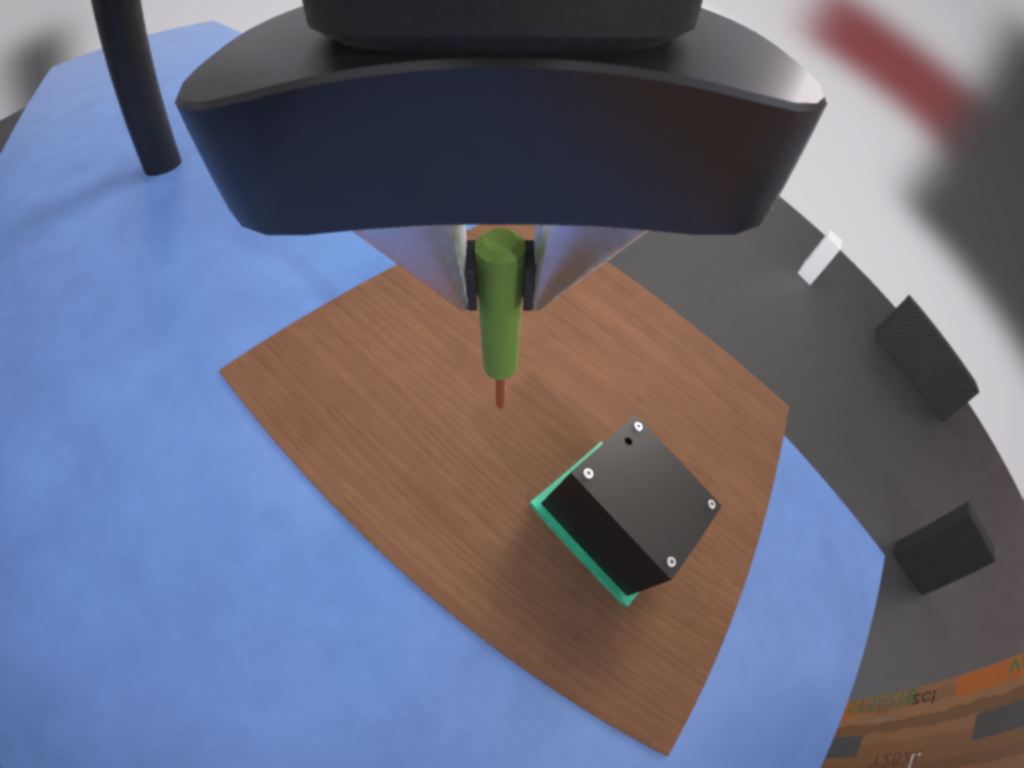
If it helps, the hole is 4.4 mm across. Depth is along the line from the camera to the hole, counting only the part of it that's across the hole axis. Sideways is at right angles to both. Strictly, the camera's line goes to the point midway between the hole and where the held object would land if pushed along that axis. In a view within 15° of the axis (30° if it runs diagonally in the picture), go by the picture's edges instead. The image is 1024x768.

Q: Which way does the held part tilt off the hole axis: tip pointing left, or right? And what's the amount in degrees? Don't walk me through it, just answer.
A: Right, 6°
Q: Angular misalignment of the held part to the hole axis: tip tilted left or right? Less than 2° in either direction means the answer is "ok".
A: Right
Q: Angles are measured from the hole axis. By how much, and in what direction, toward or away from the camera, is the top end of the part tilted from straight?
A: 17° toward the camera
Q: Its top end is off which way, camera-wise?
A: Toward the camera.
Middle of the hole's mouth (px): (628, 441)
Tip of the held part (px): (500, 409)
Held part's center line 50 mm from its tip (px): (500, 346)
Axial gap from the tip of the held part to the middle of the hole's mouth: 2.8 mm
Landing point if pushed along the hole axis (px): (498, 412)
